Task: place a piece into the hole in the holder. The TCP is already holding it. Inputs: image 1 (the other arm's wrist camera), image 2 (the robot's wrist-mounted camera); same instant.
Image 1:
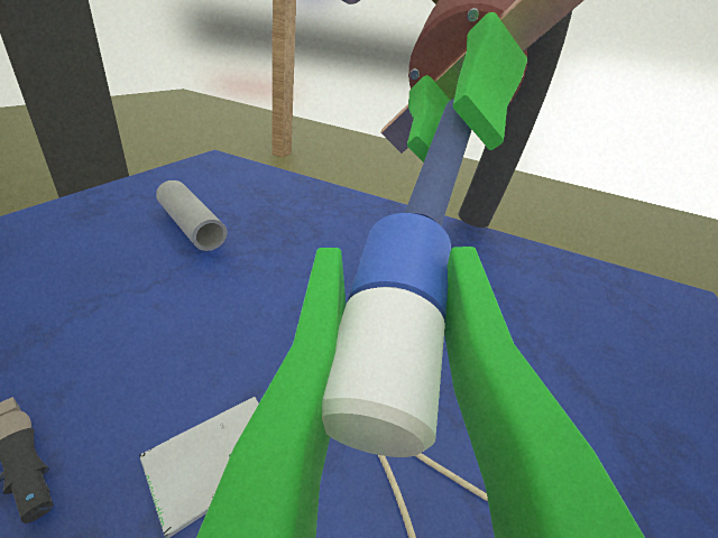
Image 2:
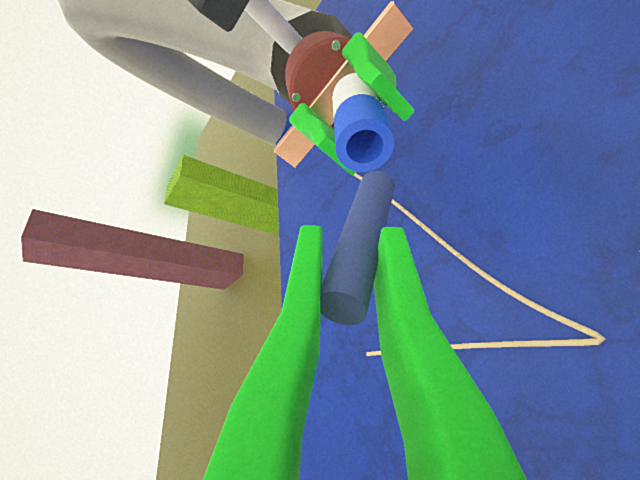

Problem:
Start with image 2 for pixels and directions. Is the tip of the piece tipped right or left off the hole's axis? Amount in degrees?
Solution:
15° right
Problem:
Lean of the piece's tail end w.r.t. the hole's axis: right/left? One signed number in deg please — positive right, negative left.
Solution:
-15
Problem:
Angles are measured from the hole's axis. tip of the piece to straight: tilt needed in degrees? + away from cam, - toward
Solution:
-8°
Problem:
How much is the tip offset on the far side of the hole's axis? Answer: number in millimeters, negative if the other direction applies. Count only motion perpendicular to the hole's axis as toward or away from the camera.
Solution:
6.7
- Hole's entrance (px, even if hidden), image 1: (408, 246)
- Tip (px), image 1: (420, 226)
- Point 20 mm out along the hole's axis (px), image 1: (417, 203)
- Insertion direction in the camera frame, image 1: [-0.23, 0.71, -0.66]
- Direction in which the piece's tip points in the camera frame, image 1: [-0.35, 0.83, -0.43]
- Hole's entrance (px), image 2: (364, 147)
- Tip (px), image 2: (377, 186)
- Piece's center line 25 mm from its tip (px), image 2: (364, 228)
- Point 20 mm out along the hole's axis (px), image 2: (370, 176)
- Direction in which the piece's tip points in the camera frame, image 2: [0.28, -0.64, 0.71]
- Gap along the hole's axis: 17.3 mm
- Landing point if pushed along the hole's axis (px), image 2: (372, 160)
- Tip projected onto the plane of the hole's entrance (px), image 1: (413, 264)
